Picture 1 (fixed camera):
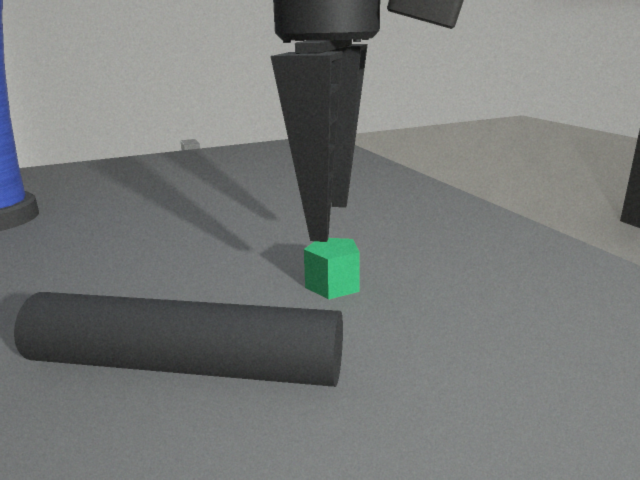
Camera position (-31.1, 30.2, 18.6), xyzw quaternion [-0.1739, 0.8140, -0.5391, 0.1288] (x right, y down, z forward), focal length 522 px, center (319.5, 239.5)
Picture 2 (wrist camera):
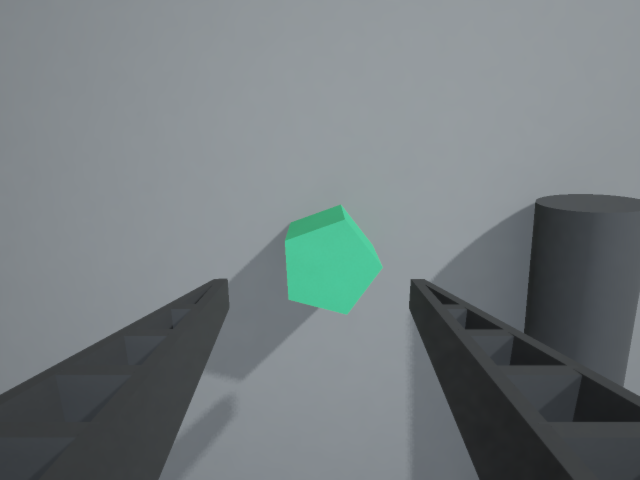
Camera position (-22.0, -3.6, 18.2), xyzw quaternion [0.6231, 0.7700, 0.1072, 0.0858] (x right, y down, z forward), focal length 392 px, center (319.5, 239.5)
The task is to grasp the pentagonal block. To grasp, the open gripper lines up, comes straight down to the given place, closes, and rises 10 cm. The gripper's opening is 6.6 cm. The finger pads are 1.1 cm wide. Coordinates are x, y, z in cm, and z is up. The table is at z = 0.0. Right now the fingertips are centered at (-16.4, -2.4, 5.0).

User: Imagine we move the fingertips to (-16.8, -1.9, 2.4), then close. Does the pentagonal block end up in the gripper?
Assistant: Yes

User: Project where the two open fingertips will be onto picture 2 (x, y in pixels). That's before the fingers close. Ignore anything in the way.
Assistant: (256, 262) and (411, 262)

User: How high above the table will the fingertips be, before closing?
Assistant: 2.4 cm
